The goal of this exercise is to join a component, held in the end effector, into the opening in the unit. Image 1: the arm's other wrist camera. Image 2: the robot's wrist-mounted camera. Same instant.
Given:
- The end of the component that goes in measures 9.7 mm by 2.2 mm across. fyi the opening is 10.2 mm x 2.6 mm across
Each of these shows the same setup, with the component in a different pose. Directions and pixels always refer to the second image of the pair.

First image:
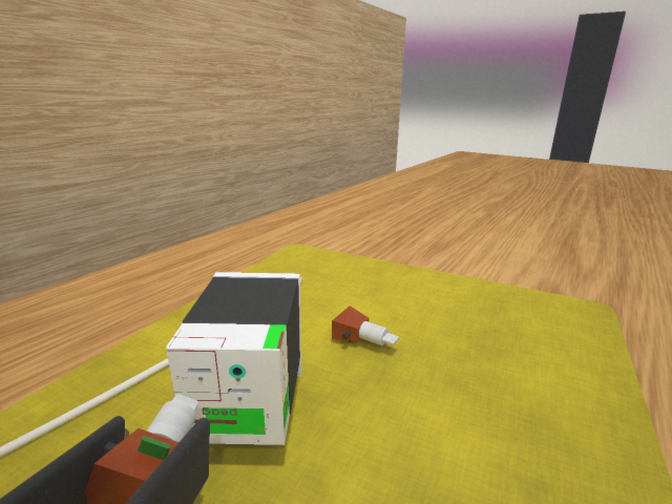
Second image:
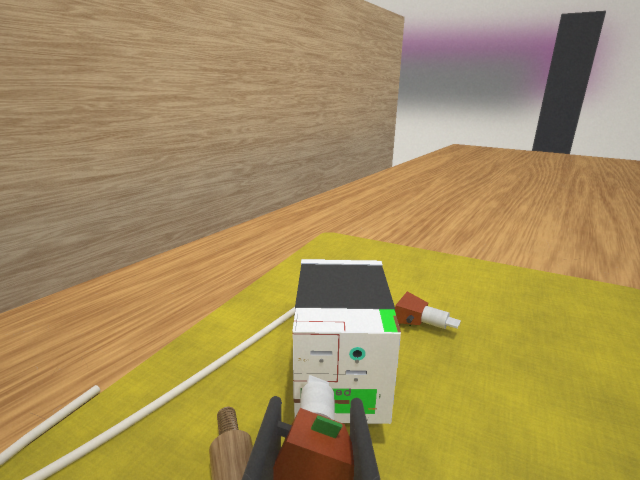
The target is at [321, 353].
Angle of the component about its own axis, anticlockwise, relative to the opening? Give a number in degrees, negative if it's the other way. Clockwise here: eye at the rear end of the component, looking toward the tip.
-23

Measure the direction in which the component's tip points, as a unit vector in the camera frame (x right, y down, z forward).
[0.01, -0.28, 0.96]

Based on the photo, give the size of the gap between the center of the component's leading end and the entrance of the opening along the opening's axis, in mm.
13.1

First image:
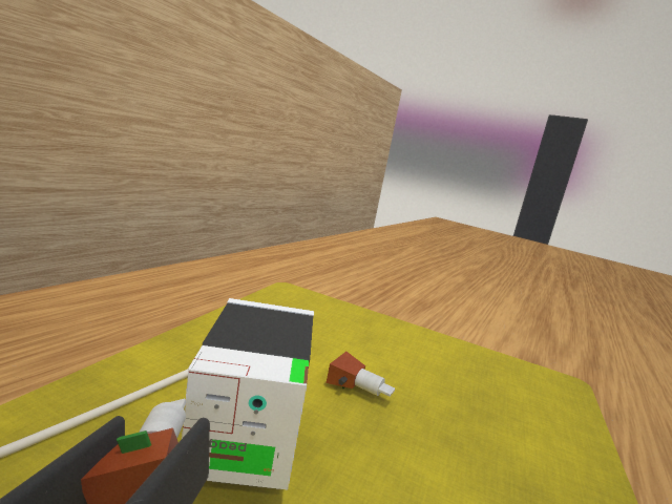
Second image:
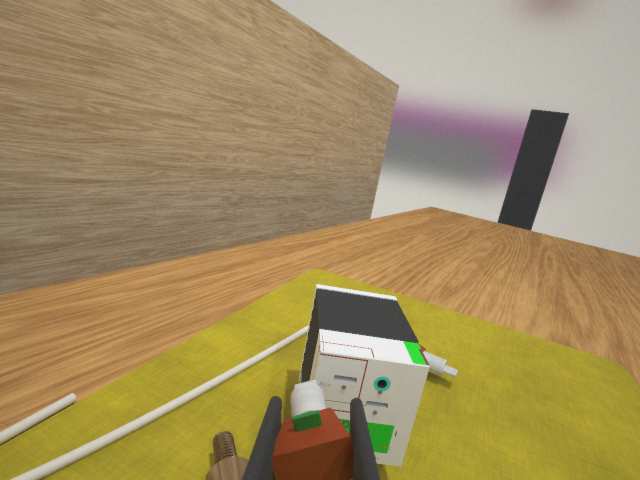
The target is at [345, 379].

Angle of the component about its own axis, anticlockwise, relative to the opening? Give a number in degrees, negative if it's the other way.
+22

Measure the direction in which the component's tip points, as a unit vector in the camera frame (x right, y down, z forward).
[-0.12, -0.20, 0.97]

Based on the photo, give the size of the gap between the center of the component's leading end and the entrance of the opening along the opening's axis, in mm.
1.5

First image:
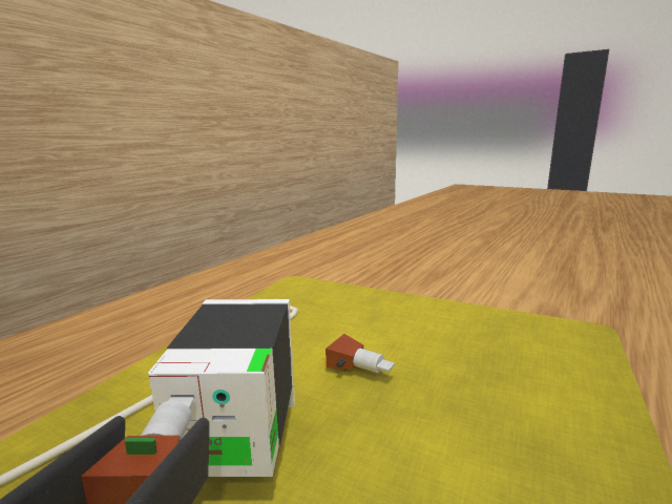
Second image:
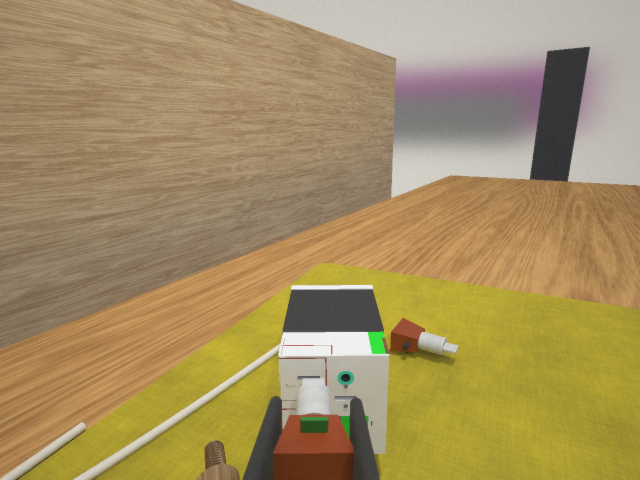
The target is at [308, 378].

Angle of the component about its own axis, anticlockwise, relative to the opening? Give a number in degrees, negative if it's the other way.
-2

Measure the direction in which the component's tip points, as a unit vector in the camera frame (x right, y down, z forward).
[-0.03, -0.28, 0.96]

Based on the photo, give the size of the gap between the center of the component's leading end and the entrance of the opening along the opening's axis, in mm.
5.4

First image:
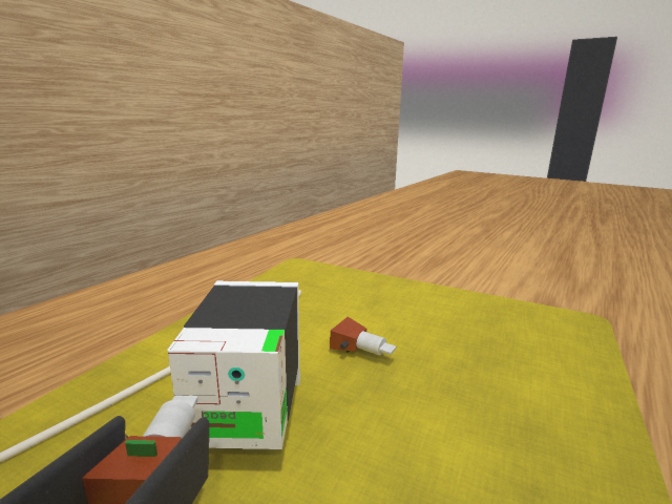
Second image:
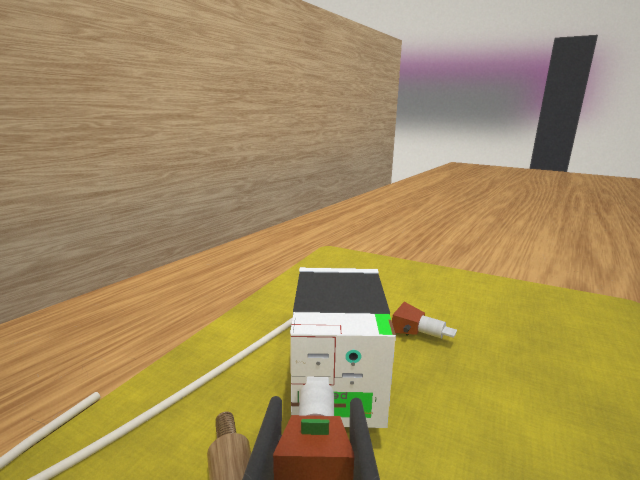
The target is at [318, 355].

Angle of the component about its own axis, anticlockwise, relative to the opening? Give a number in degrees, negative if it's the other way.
0

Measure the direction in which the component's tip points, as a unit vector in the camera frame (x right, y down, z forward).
[0.01, -0.32, 0.95]

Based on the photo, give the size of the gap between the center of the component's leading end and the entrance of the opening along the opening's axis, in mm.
16.2

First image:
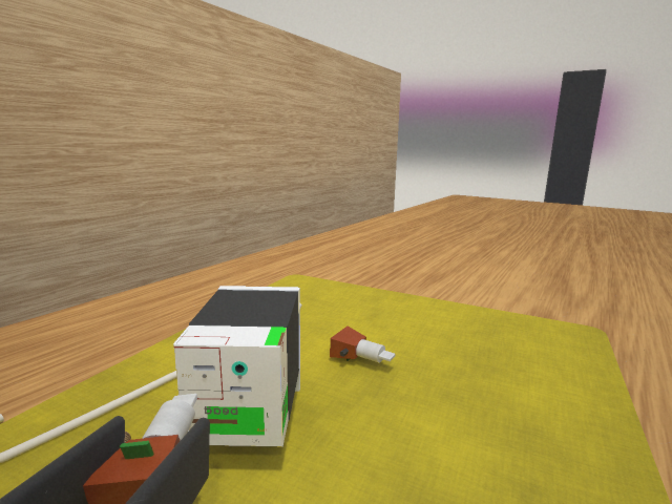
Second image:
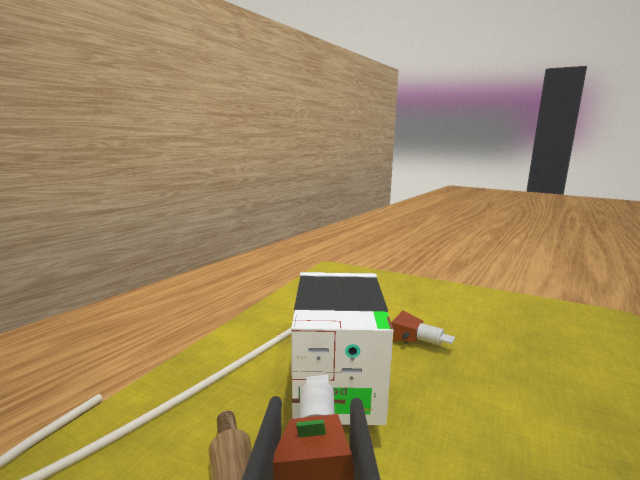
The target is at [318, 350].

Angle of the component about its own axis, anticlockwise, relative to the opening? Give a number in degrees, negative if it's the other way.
+9

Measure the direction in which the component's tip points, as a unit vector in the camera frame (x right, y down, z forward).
[0.00, -0.34, 0.94]

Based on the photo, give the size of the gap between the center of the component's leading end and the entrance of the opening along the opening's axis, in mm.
21.8
